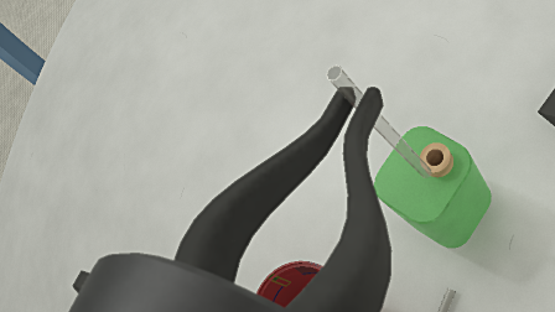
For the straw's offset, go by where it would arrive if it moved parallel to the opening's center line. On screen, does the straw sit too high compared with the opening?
No
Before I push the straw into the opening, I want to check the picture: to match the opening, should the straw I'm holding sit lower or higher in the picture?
higher
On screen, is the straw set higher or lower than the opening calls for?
lower
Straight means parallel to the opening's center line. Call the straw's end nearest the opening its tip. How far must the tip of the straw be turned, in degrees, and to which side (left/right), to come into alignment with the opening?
2.5 degrees, left
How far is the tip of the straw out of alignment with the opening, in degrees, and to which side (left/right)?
2.5 degrees, right
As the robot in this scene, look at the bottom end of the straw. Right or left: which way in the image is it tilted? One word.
right
